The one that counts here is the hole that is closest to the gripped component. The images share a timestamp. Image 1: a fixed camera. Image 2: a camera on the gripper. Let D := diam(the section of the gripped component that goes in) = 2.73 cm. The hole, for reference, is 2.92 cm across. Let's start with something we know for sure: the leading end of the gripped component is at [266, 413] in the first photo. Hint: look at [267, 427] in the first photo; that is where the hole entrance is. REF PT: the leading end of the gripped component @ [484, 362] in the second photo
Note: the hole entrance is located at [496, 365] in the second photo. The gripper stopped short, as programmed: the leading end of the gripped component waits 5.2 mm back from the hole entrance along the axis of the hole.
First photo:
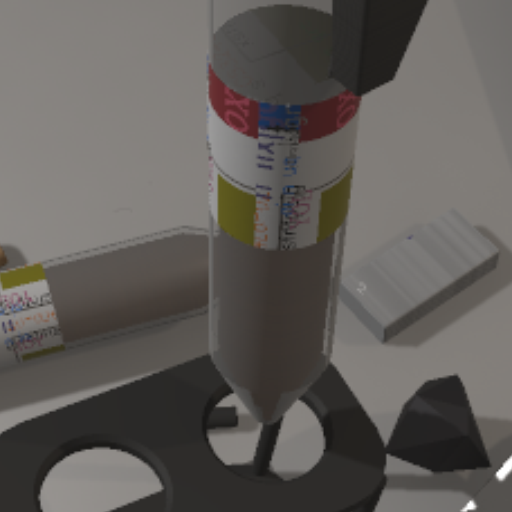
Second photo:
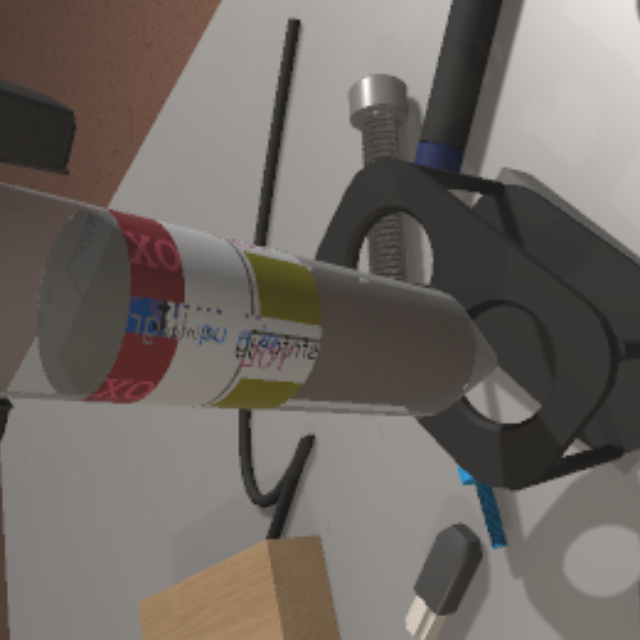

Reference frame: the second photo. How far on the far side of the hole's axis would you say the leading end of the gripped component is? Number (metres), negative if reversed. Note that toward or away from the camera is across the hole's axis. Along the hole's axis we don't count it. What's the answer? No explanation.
0.000
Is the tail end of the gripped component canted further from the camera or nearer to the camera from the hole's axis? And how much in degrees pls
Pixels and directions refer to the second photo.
nearer, 1.5 deg
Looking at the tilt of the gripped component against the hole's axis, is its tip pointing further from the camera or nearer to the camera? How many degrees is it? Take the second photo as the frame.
further, 1.5 deg
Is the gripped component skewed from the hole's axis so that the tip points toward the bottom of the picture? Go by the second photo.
yes
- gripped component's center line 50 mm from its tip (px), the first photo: [275, 265]
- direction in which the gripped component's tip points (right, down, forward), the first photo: [-0.01, 0.56, 0.83]
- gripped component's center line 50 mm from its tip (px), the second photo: [339, 340]
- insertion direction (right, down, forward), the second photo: [0.73, -0.06, 0.69]
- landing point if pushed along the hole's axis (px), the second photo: [496, 361]
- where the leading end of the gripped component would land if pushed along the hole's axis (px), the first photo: [263, 425]
